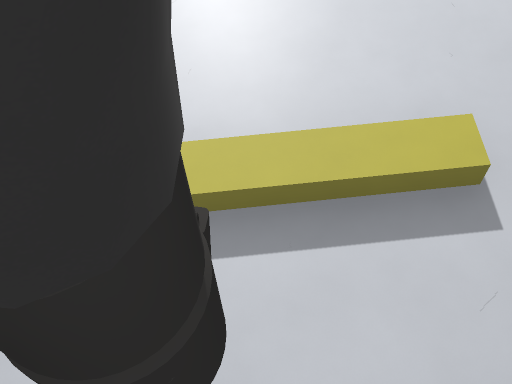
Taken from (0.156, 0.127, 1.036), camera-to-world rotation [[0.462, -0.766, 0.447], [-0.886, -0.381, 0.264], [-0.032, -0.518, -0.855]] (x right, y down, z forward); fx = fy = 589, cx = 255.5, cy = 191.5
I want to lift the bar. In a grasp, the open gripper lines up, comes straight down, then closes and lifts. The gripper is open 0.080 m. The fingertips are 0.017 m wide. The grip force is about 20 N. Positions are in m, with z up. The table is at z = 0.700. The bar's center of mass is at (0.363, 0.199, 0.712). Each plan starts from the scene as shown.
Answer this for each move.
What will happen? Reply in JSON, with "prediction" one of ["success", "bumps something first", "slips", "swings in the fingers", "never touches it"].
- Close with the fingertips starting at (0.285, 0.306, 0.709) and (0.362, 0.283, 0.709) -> {"prediction": "slips"}
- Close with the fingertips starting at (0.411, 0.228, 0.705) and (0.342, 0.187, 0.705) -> {"prediction": "success"}
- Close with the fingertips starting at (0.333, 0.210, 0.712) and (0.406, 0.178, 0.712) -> {"prediction": "bumps something first"}
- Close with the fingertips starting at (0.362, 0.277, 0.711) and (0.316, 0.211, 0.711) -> {"prediction": "swings in the fingers"}
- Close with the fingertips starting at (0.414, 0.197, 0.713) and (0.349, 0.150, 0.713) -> {"prediction": "success"}
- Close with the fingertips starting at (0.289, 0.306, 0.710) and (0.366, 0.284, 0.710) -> {"prediction": "slips"}
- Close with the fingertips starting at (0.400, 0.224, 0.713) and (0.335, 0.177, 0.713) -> {"prediction": "success"}
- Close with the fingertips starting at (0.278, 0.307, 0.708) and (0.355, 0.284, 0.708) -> {"prediction": "slips"}
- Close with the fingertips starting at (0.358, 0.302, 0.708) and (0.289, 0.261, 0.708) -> {"prediction": "success"}
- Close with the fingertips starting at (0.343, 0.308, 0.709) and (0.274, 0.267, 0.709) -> {"prediction": "success"}
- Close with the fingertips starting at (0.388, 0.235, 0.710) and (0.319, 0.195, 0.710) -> {"prediction": "success"}
